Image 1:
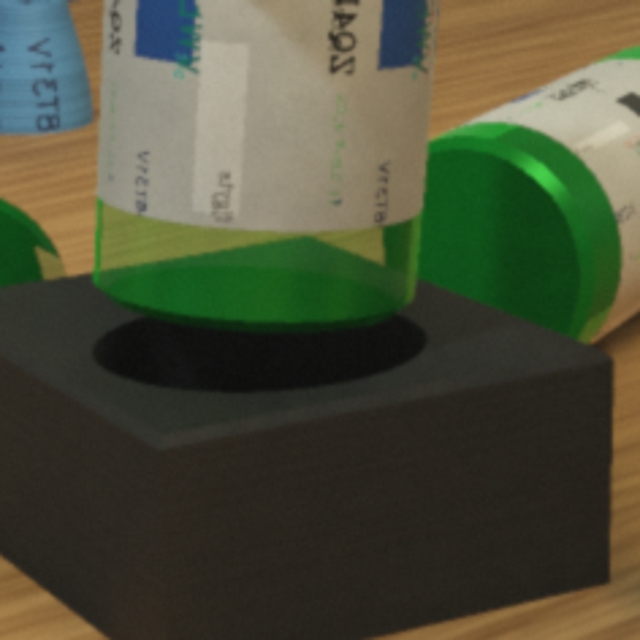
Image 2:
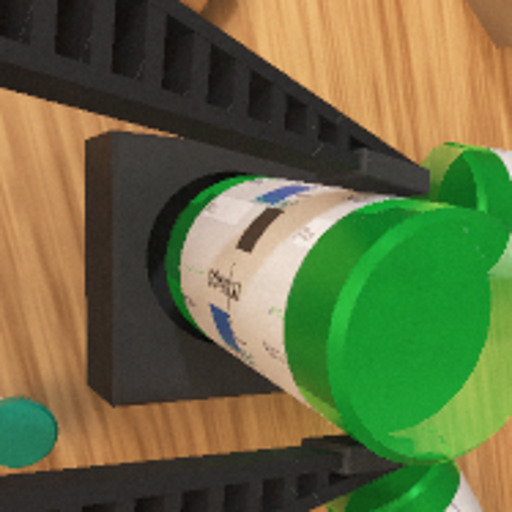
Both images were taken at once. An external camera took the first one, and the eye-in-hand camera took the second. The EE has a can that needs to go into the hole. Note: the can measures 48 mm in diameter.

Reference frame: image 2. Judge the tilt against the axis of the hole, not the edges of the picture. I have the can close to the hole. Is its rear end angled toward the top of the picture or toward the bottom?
Bottom

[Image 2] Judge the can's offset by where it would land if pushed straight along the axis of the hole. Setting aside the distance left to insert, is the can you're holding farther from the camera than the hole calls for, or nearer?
Farther

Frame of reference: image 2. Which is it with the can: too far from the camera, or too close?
Too far from the camera, 1.6 mm.
